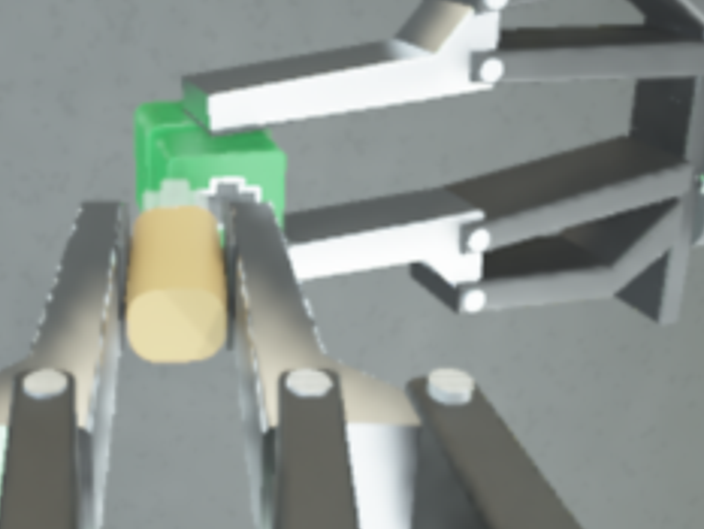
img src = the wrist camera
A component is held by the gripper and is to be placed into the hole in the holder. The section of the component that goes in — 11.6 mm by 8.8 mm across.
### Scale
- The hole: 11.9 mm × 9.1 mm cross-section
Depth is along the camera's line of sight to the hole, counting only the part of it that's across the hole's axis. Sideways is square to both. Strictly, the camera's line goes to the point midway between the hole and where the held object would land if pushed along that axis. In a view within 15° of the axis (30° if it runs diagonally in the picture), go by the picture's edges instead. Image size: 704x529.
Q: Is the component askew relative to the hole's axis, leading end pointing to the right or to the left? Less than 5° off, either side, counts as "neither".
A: right
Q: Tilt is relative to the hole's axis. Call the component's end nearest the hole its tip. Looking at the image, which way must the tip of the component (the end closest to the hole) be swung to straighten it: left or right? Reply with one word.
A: left
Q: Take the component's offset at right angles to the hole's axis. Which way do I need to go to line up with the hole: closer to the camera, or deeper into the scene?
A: Deeper into the scene.
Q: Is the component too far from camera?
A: No
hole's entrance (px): [227, 208]
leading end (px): [176, 206]
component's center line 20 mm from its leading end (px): [176, 251]
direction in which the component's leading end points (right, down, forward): [0.00, -0.38, 0.92]
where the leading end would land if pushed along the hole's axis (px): [174, 202]
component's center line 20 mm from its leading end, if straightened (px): [198, 249]
